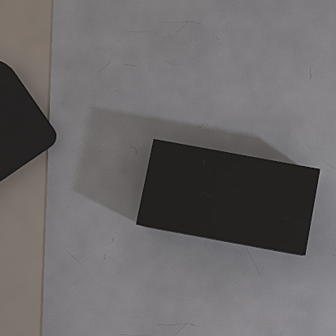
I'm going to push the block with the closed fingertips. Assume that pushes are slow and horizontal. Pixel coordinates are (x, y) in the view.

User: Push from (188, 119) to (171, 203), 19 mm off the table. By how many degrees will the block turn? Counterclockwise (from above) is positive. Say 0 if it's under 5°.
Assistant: 37
